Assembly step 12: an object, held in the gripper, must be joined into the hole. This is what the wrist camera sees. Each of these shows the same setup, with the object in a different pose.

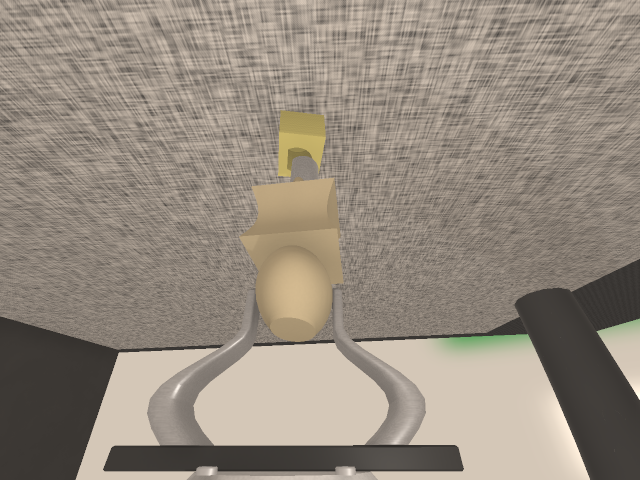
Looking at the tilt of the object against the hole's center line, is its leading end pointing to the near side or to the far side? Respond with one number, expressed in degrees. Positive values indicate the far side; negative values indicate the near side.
6

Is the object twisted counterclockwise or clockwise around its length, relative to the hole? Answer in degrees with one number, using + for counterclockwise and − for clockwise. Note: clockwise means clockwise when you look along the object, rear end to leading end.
16

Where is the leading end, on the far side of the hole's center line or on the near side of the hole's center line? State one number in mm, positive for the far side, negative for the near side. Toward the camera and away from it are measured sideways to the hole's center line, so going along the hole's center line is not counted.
-4.0

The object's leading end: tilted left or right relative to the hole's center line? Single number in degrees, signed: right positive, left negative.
3

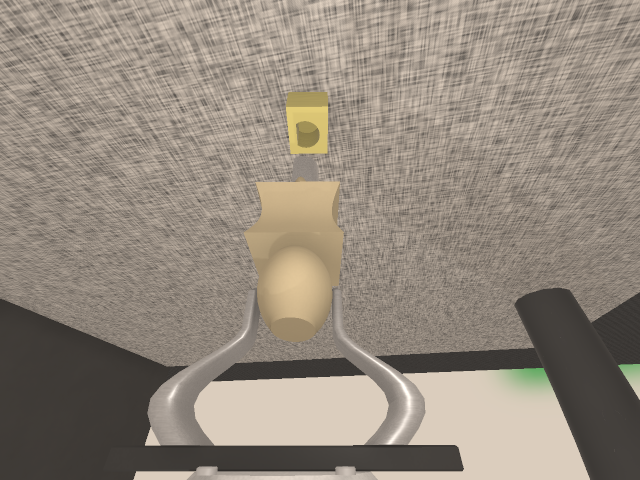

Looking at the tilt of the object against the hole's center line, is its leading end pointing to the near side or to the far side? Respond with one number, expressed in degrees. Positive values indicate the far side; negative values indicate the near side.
0

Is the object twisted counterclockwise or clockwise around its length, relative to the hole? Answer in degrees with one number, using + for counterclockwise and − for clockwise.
0

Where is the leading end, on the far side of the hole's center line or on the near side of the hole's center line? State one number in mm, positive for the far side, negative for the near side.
0.0

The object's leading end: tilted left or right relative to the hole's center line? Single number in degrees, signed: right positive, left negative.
0

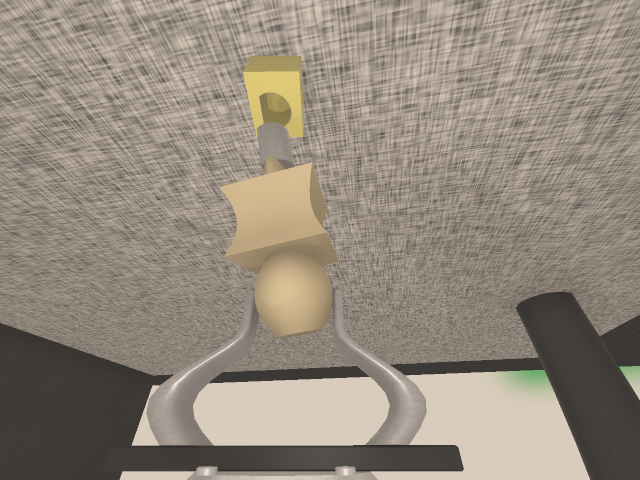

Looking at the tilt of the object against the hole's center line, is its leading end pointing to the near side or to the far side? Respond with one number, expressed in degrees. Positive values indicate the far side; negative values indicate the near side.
-13

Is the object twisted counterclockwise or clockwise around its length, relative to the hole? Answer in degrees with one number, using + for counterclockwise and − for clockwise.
11

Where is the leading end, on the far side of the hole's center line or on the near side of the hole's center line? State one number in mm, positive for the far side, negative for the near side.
5.6

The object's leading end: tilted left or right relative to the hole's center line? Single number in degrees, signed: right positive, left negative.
-16

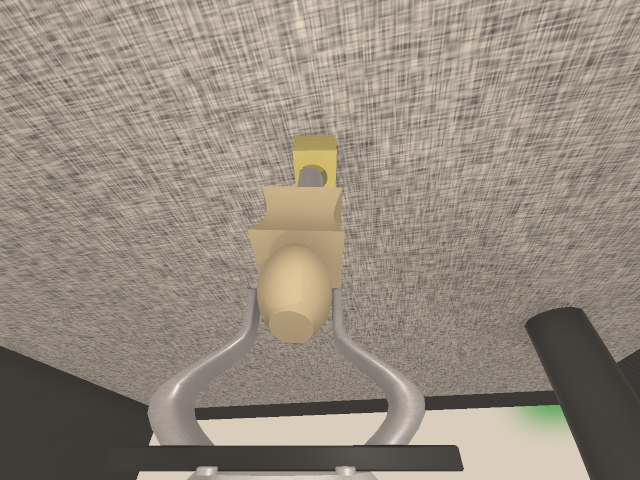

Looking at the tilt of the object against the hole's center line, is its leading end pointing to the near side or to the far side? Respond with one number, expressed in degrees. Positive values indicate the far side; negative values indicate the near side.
0

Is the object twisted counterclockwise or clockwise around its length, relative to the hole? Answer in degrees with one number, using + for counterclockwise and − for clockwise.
0

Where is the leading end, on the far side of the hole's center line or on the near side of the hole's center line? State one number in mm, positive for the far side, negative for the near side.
-4.1

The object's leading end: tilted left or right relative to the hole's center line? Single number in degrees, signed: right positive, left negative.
2

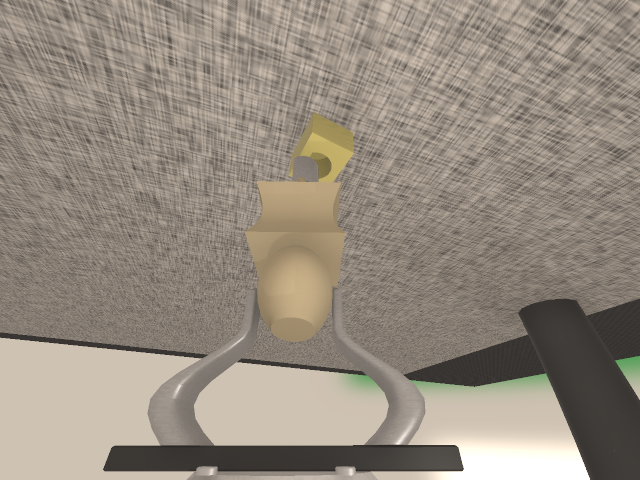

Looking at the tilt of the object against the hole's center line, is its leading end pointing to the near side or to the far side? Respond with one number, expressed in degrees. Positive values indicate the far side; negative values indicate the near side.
2

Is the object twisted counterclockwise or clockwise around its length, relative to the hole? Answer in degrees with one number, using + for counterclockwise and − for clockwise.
26

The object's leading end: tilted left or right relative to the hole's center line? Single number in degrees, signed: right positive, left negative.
-2

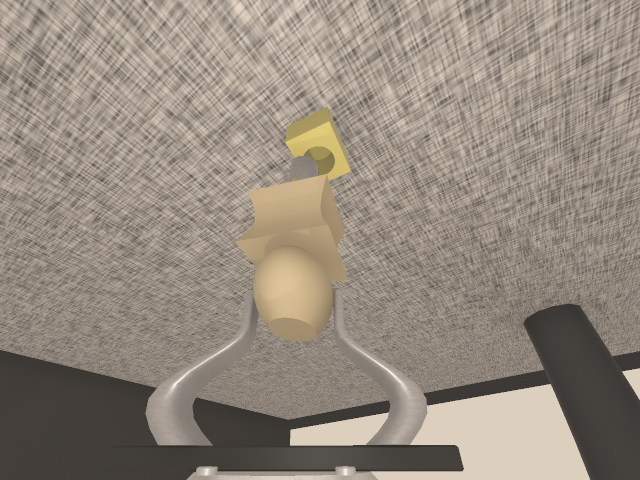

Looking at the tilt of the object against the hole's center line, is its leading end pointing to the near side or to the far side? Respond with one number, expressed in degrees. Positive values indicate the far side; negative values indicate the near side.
-5

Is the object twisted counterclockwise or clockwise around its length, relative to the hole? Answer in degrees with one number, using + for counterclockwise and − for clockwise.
-9

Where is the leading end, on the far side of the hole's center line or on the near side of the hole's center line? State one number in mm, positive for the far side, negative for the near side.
3.8

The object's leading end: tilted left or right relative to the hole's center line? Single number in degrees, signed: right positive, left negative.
2

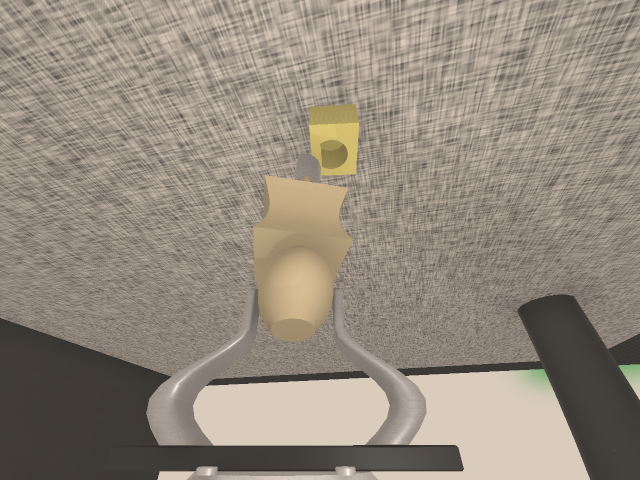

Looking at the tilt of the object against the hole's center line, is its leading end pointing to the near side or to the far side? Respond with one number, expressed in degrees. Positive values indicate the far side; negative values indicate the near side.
-1

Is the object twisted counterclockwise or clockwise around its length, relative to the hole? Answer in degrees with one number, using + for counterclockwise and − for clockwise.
-13

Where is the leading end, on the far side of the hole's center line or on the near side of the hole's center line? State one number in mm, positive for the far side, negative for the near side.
5.3

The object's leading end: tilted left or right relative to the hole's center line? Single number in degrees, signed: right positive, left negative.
1

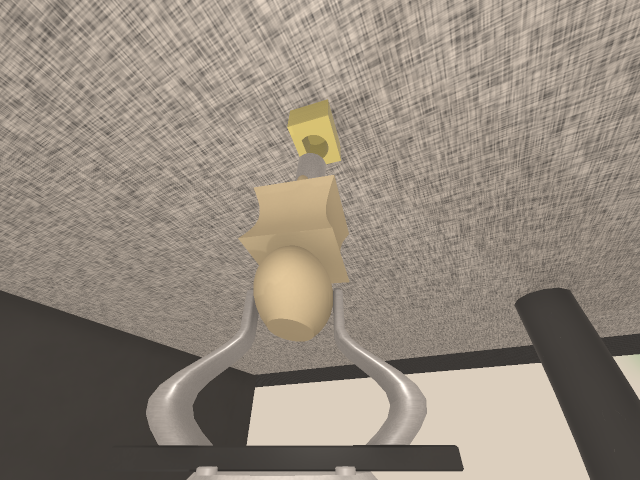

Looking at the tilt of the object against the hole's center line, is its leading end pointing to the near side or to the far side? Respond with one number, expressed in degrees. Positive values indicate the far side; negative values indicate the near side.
-1

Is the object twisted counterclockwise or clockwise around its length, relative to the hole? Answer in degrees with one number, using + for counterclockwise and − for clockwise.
-3

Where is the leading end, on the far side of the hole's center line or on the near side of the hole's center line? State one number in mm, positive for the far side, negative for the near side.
-6.5

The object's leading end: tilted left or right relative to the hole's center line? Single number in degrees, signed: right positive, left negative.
2
